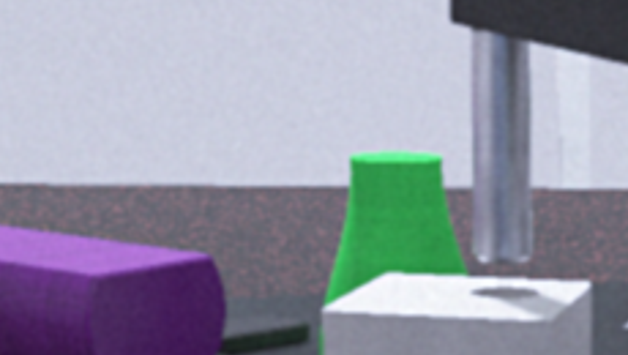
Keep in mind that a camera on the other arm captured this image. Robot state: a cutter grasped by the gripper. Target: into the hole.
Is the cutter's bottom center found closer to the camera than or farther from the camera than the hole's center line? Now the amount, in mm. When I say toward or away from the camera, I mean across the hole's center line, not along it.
Hard to tell from this view: probably between 7.0 mm closer and 5.0 mm farther. A closer look or another angle would help.
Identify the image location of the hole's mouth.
(504, 292)
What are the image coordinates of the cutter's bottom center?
(503, 259)
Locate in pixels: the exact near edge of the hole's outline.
(505, 299)
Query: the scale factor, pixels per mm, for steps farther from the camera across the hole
1.0
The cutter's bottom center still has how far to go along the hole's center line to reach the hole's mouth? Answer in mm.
6.0 mm
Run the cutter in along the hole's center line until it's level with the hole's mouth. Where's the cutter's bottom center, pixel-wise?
(503, 291)
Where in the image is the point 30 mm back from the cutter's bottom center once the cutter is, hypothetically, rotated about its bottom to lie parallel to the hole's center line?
(500, 95)
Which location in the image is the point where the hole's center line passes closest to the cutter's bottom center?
(504, 260)
